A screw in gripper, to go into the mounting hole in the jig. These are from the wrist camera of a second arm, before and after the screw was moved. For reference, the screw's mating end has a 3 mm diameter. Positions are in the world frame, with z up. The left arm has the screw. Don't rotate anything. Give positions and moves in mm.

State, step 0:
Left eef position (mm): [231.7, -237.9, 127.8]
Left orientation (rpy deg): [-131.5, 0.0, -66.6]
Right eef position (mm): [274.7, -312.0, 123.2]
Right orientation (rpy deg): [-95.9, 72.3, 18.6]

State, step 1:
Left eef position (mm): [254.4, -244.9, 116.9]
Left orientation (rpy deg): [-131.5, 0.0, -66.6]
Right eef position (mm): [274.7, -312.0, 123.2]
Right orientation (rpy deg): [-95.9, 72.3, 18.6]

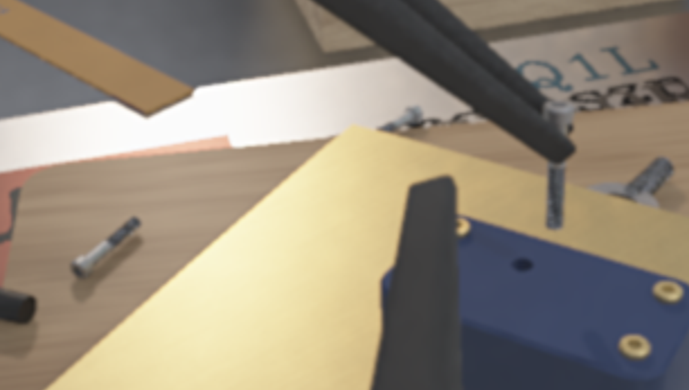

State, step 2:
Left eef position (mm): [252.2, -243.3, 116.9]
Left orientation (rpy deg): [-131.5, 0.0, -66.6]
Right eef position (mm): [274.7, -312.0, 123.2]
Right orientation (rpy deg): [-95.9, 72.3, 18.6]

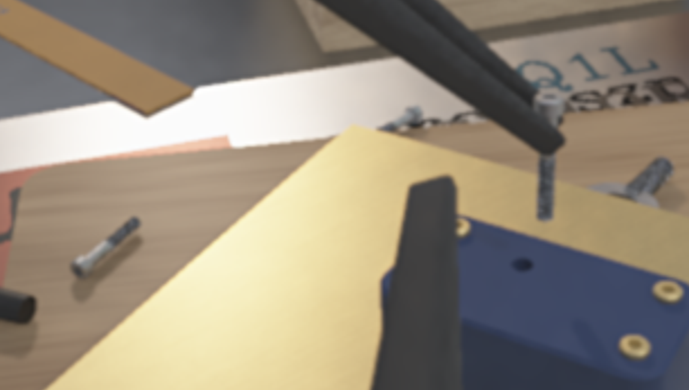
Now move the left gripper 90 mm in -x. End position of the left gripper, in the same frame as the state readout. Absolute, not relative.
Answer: [162.2, -243.3, 116.9]
